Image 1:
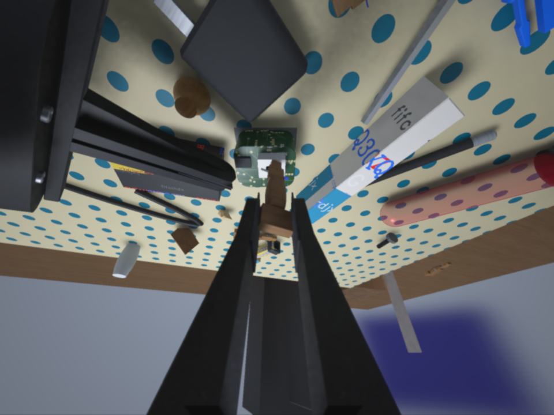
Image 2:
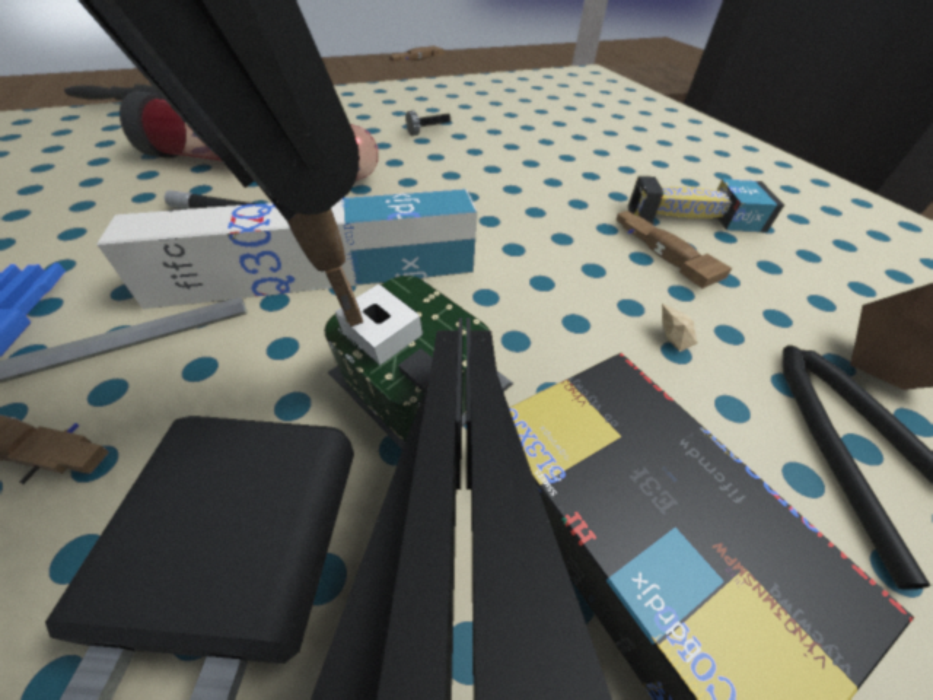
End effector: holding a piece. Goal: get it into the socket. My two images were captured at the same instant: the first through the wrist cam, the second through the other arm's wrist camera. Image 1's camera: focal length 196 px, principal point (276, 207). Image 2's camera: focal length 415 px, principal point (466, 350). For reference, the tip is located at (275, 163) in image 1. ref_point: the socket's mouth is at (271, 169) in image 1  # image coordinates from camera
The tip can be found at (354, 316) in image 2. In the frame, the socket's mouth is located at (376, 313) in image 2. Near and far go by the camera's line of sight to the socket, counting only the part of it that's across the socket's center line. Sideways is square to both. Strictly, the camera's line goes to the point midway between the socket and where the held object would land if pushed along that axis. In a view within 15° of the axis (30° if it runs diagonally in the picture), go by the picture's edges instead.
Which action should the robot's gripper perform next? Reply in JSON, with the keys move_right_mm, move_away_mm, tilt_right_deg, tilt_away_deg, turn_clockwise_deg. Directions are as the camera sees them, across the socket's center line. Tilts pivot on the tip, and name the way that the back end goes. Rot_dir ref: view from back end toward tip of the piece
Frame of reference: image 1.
{"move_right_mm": -2.7, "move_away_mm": 5.0, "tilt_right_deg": 0, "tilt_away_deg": 4, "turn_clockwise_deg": -23}
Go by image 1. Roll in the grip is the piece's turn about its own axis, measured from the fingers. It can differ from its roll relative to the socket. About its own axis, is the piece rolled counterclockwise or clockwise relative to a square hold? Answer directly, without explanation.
Clockwise
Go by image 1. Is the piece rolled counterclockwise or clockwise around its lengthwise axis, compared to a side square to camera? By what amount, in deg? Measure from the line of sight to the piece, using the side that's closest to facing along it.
Can't tell exactly from this view: probably between 47.0° clockwise and 19.0° clockwise. I'd look again from closer, or from another side.
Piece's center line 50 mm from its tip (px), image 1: (275, 221)
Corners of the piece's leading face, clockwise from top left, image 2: (345, 310), (359, 305), (364, 323), (350, 328)
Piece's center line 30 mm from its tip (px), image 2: (312, 220)
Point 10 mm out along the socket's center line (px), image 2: (368, 285)
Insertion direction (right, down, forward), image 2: [0.03, 0.63, 0.78]
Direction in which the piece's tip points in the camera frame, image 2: [0.07, 0.59, 0.81]
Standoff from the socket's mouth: 0.5 mm
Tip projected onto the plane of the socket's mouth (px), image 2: (355, 318)
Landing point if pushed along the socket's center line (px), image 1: (275, 162)
